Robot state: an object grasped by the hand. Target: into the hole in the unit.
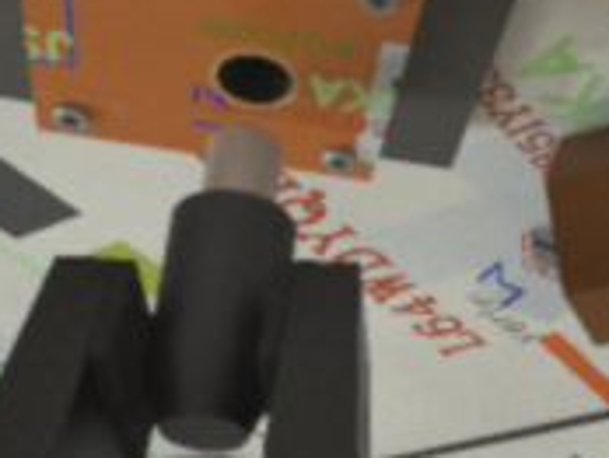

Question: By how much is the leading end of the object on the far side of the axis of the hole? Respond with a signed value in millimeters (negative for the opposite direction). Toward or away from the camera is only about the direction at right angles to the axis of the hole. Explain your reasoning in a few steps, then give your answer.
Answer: Tip at [247, 139], hole at [254, 79]
Gap along the axis ≈ 10.4 mm
Pushed straight in, it lands at [255, 79]
Its miss has a component of 0.2 px toward the camera
Scale that way ≈ 4.7 px/mm
Offset = 0.2 / 4.7 = 0.0 mm
Answer: 0.0
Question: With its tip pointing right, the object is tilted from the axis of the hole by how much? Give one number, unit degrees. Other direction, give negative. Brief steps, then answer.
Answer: Tip at [247, 139]
30 mm back along its center line: [218, 334]
If it were straight, that would be at [218, 334]
The difference has a component of 0.0 px right
At about 8.3 px/mm, that's 0.0 / 8.3 = 0.0 mm
Its tail end leans asin(0.0 / 30) = 0° that way
Answer: 0
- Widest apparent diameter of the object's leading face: 52 px
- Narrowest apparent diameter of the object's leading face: 31 px
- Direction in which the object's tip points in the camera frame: [0.05, -0.86, 0.50]
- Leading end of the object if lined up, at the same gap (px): [245, 139]
